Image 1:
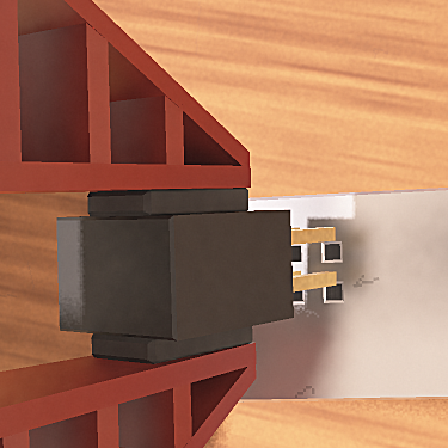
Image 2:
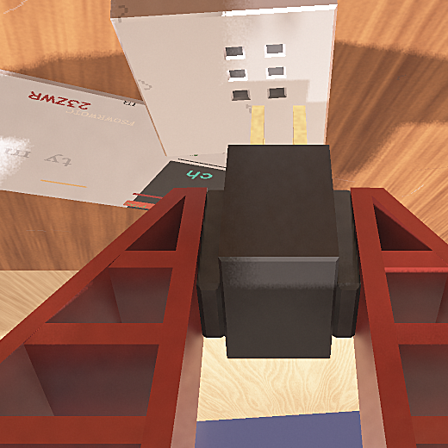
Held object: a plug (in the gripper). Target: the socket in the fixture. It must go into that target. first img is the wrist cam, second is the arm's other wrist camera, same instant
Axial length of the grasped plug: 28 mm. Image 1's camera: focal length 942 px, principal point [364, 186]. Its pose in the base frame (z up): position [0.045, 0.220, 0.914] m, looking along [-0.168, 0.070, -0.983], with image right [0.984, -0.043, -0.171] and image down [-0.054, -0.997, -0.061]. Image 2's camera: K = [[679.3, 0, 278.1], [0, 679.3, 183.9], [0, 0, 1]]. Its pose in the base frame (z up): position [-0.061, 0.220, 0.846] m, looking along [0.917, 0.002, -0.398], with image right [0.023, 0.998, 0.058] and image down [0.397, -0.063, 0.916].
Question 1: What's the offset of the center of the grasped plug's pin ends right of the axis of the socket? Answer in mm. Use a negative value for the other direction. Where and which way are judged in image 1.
2

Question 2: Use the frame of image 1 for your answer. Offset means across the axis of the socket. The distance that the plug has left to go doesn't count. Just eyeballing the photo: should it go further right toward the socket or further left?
It should go further left.

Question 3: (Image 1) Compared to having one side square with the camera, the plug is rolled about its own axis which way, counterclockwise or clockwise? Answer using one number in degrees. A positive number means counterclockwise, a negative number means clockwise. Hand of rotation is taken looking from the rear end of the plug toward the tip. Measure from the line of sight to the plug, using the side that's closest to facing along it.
-6

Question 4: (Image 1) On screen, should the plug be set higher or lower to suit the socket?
lower

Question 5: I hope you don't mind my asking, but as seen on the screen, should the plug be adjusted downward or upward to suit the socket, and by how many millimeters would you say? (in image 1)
Downward, 2 mm

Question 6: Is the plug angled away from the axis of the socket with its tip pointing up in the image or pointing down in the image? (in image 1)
up

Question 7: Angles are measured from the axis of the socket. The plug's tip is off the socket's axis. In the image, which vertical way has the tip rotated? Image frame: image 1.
Up

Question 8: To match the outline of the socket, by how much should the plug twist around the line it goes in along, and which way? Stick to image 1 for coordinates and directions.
Anticlockwise, 2°.

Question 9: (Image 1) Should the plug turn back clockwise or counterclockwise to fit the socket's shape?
counterclockwise

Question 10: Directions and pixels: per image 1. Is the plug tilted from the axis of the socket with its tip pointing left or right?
right
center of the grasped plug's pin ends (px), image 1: [295, 255]
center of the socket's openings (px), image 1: [293, 273]
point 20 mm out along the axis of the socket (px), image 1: [247, 279]
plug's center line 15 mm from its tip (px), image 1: [205, 265]
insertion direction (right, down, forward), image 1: [0.17, 0.06, 0.98]
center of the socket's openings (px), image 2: [256, 74]
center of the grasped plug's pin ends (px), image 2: [278, 142]
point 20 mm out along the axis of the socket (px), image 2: [264, 216]
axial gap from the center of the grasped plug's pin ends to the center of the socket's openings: 9 mm
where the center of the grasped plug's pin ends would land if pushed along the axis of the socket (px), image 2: [274, 83]
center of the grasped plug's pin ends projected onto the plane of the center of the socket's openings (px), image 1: [312, 254]

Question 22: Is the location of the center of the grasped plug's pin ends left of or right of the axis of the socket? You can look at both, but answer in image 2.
right

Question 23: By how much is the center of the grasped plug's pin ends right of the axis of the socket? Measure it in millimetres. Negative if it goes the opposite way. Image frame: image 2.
2
